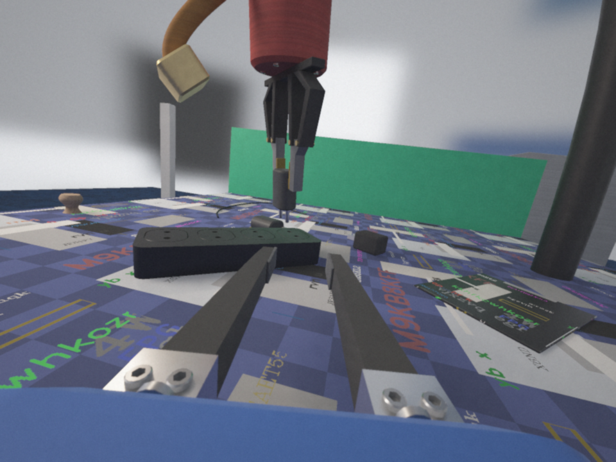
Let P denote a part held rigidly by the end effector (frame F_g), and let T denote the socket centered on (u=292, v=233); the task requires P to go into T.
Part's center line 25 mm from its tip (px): [284, 198]
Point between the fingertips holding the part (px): [286, 186]
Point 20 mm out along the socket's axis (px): [294, 216]
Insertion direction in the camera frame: [-0.13, 0.97, 0.23]
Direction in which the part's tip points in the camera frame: [-0.06, 0.94, 0.34]
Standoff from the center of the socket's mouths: 12.6 mm
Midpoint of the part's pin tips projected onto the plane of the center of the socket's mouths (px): [282, 230]
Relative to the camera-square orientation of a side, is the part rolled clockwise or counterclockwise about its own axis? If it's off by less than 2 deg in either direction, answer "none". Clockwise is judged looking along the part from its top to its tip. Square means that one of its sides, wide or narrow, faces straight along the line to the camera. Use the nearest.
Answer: Counterclockwise
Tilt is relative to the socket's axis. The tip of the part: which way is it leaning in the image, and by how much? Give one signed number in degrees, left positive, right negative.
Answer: -4°
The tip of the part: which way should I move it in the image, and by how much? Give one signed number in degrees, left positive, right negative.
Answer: 4°
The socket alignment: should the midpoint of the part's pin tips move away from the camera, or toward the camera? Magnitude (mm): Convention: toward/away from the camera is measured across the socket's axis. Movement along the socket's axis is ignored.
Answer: Can't tell exactly from this view: somewhere between 22.0 mm toward and 2.0 mm toward. A closer look or another angle would help.
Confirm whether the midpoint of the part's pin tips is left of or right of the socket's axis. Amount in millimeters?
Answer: Left, 12.1 mm
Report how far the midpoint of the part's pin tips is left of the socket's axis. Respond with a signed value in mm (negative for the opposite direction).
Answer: +12.1
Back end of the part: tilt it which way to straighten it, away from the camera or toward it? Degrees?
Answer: Away from the camera, 6°
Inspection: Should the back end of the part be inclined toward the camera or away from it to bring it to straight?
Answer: The back end should be inclined 6° away from the camera.
